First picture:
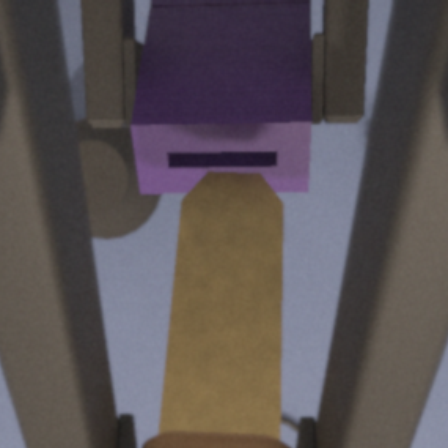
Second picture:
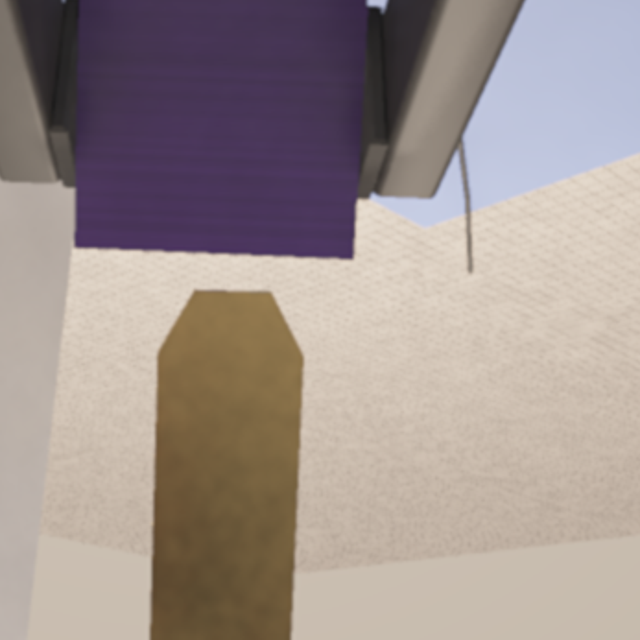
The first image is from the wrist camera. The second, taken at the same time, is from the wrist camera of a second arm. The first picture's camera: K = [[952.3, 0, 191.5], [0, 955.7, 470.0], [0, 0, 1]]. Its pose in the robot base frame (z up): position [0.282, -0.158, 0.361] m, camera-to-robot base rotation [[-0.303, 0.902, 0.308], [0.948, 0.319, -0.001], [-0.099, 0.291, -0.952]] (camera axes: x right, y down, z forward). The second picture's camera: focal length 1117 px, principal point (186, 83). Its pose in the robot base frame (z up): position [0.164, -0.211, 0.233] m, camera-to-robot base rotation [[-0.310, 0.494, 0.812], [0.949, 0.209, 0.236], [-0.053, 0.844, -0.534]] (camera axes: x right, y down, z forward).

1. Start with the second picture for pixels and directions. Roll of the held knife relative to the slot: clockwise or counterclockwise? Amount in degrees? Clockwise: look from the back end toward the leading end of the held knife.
clockwise, 3°
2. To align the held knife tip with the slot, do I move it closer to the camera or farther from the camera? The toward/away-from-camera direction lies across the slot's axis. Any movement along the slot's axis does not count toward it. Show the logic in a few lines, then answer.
The second picture: leading end at (232, 290), slot at (214, 236)
The first picture: leading end at (234, 173), slot at (222, 159)
Let g be the gap along the axis, d the offset away from the second picture's camera, and s the offset to the right in the second picture
s ≈ 2.5 mm
In the second picture it looks 6.4 mm out along the axis: 0.97 g - 0.26 d = 6.4
In the first picture it looks 2.2 mm out along the axis: 0.62 g + 0.78 d - 0.09 s = 2.2
Solving: g = 6.1 mm, d = -1.8 mm
Answer: farther
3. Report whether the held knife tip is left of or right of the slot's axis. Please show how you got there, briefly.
Leading end at (232, 290), slot at (214, 236)
Gap along the axis ≈ 6.1 mm
Pushed straight in, it lands at (234, 241)
Its miss has a component of 20.9 px right
Scale that way ≈ 8.26 px/mm
Offset = 20.9 / 8.26 = 2.5 mm
Answer: right
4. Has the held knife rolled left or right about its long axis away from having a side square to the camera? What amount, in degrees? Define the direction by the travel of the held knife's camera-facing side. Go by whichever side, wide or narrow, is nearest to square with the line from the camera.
right, 4°
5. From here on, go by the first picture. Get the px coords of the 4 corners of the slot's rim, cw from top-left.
(166, 152), (277, 151), (277, 166), (168, 168)
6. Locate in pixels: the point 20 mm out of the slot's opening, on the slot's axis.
(216, 235)
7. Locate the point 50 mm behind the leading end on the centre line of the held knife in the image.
(221, 394)
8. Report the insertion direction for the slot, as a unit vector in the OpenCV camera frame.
[0.07, -0.83, 0.55]
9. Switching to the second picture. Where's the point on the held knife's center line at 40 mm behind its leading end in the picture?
(221, 598)
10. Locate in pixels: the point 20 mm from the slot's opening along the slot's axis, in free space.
(208, 393)
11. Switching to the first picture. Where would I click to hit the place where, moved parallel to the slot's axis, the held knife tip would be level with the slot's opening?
(235, 151)
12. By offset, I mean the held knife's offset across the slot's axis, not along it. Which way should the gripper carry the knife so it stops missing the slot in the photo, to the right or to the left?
It should carry it to the left.
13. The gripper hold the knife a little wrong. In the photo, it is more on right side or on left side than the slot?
Right side
